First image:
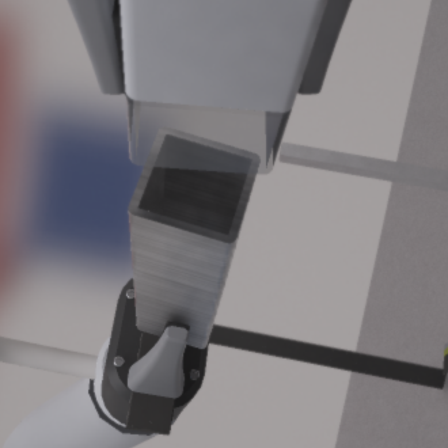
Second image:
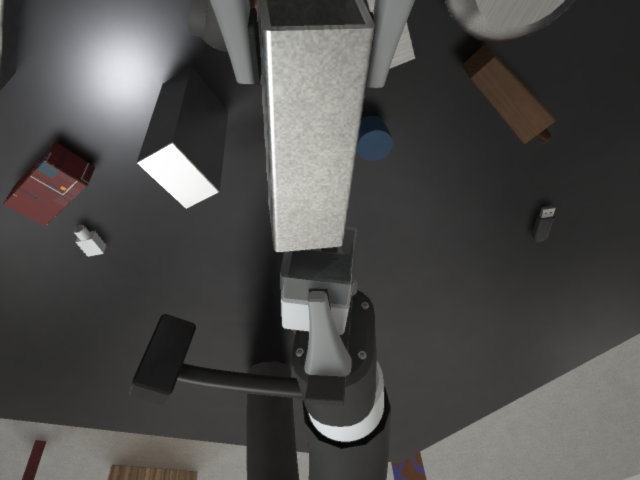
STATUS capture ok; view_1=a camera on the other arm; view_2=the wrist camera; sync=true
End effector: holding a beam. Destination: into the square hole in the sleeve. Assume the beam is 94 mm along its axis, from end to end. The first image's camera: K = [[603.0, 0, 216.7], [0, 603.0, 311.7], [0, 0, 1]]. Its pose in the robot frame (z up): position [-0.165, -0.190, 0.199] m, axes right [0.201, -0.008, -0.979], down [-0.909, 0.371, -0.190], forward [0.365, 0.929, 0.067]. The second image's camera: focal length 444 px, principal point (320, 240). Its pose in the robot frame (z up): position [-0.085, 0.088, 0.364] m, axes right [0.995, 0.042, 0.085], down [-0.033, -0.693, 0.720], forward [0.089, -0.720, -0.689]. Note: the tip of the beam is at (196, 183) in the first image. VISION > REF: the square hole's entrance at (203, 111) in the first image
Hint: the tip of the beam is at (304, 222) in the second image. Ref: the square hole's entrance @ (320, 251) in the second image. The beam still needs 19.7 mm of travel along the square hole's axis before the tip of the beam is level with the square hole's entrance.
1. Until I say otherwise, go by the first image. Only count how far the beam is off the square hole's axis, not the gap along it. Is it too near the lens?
Yes
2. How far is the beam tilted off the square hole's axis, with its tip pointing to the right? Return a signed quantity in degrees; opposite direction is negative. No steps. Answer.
0
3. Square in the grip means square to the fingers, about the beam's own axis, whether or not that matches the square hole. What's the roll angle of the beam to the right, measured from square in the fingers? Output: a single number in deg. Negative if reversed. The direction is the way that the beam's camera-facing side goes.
-9
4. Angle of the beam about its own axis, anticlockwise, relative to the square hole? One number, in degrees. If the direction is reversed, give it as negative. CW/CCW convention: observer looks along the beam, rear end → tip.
15
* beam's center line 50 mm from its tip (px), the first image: (186, 261)
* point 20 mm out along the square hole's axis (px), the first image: (197, 158)
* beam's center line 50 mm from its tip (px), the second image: (307, 131)
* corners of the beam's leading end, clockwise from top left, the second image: (268, 200), (332, 196), (343, 246), (274, 252)
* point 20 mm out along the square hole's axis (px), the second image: (322, 224)
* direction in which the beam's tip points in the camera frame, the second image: [-0.05, 0.62, 0.78]
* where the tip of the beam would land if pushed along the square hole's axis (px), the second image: (303, 249)
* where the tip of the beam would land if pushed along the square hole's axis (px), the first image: (201, 138)
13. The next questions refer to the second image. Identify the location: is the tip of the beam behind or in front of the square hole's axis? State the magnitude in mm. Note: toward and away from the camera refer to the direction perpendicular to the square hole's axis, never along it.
0 mm
